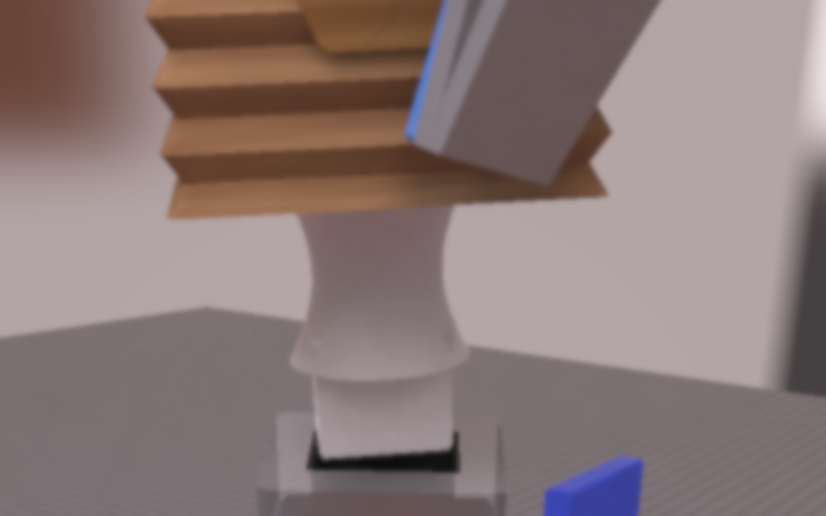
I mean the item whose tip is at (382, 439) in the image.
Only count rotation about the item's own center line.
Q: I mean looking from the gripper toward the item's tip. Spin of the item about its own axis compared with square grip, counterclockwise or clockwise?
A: clockwise

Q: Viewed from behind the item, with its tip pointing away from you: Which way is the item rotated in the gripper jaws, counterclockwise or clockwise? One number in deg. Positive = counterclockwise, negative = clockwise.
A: -19.6

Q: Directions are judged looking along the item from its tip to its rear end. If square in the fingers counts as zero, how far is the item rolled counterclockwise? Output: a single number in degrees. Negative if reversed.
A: 19.6

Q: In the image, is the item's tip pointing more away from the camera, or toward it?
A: away

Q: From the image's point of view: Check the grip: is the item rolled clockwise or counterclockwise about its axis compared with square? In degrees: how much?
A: clockwise, 19.6°
